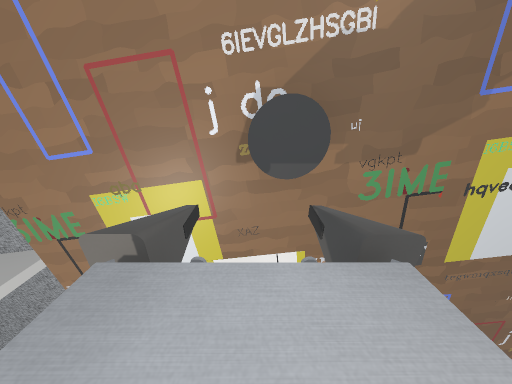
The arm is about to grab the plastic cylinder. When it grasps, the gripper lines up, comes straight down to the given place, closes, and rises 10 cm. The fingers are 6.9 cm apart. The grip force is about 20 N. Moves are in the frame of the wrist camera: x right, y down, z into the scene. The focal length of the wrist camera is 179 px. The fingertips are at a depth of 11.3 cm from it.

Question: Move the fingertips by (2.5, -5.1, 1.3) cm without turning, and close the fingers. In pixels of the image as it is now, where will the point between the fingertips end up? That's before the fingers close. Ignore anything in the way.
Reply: (289, 135)

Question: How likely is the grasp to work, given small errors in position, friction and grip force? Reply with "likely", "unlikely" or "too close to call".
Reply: likely
